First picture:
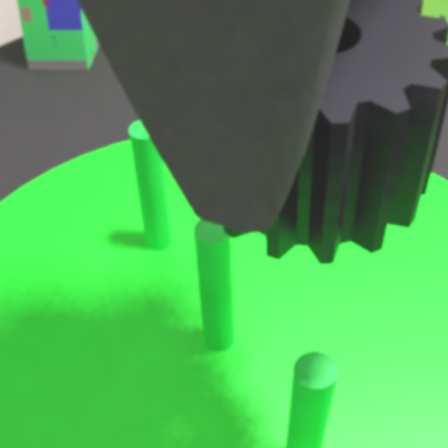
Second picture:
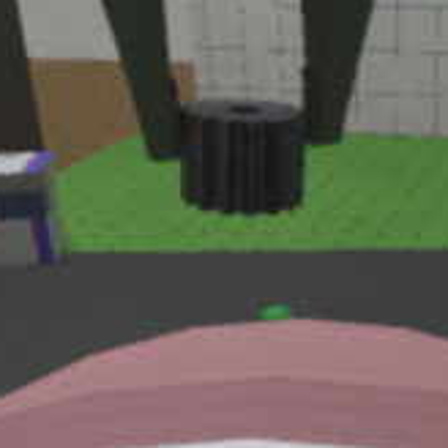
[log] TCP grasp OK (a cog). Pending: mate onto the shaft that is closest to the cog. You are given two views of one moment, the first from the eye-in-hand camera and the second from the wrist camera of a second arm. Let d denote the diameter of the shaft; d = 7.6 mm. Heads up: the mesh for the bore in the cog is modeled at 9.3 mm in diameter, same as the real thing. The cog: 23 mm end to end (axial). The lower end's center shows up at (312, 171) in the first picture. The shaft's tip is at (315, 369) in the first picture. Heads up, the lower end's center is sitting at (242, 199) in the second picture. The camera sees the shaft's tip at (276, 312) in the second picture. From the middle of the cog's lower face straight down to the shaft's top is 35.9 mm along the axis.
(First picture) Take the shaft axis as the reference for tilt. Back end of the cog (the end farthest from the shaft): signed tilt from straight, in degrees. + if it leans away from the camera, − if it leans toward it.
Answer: -5°

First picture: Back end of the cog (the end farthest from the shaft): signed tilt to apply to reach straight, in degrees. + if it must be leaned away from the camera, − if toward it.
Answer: 5°

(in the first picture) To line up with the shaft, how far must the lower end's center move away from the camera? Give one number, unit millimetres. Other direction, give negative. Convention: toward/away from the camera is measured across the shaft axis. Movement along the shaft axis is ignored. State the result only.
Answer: -9.7

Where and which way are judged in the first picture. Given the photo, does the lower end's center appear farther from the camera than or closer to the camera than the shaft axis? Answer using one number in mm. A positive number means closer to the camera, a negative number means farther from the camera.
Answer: -9.7

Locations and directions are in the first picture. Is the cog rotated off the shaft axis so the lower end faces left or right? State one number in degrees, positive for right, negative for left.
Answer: 1

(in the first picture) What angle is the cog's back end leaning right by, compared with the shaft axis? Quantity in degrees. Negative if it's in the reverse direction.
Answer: -1

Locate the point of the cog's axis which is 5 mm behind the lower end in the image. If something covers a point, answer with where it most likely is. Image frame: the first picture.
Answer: (314, 144)

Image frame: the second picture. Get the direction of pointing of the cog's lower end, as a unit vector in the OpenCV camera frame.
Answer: [-0.06, 0.89, 0.45]

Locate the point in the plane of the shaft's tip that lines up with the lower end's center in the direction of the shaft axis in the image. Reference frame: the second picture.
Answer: (252, 325)

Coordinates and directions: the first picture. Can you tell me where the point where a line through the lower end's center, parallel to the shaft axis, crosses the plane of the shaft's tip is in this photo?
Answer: (298, 321)
